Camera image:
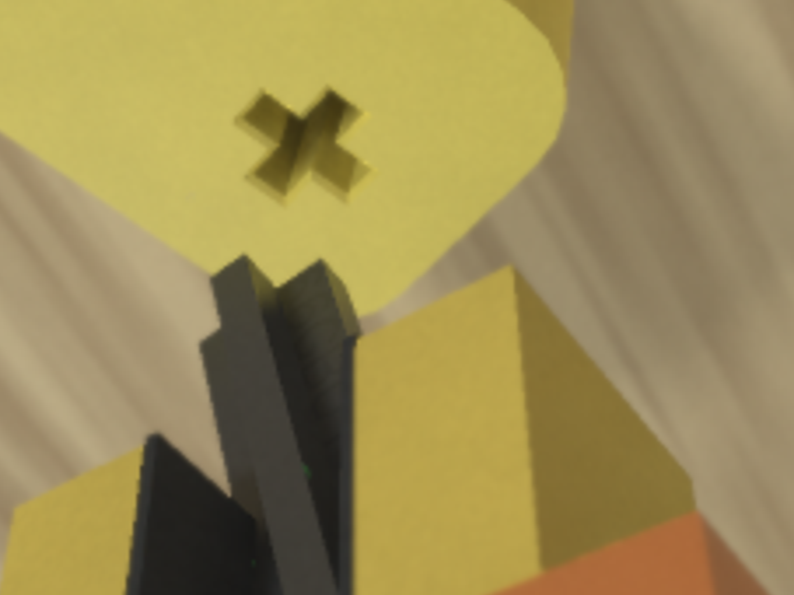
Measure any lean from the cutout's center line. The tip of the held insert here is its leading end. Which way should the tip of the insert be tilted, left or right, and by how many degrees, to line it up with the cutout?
Right, 17.4 degrees
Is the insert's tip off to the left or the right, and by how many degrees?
The left, 17.4°
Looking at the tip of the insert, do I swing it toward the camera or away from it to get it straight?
Toward
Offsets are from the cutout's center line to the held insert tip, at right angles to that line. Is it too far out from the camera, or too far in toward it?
Too far in toward the camera, 2.9 mm.
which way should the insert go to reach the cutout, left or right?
left
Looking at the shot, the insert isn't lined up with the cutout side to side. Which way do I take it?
Left
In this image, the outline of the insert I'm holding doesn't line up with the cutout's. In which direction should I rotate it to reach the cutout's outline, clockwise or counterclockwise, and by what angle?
Counterclockwise, 18.6°.
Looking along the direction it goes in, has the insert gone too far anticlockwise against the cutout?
No
